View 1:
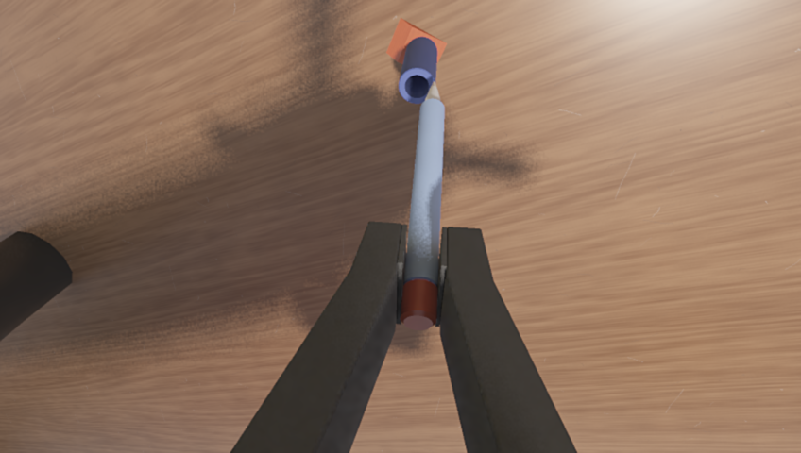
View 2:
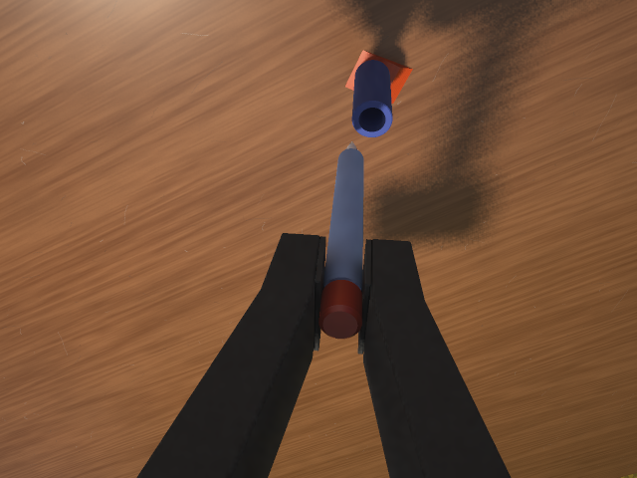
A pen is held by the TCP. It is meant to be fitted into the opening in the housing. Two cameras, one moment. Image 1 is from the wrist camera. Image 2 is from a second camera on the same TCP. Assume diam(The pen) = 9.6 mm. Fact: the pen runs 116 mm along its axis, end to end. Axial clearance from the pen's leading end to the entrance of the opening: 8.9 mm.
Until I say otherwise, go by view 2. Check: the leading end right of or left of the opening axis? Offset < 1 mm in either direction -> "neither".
Left
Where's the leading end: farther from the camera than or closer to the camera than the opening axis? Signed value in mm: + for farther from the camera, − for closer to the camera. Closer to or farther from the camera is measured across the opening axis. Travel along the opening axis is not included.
6
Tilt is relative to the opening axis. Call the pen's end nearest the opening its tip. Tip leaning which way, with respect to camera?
Away from the camera.
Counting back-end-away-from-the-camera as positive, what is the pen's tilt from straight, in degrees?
-9 degrees
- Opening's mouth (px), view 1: (416, 86)
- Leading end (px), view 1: (434, 82)
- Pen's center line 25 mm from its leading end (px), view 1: (431, 117)
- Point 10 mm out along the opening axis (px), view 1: (415, 95)
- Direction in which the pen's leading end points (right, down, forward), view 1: [0.08, -0.75, 0.66]
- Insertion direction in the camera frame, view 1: [0.08, -0.63, 0.77]
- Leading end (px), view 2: (352, 142)
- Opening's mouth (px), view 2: (372, 119)
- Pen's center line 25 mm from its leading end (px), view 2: (350, 166)
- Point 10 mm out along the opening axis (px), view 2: (372, 131)
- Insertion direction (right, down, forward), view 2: [0.08, -0.63, 0.77]
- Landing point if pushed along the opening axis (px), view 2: (352, 132)
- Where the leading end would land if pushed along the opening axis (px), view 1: (434, 74)
